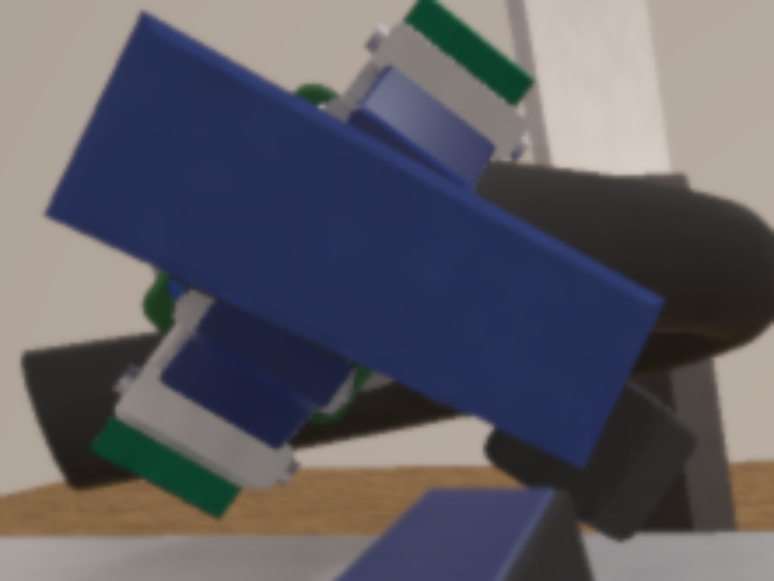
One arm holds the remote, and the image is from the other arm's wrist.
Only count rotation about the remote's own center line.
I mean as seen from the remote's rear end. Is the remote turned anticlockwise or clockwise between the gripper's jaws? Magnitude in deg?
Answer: clockwise, 9°
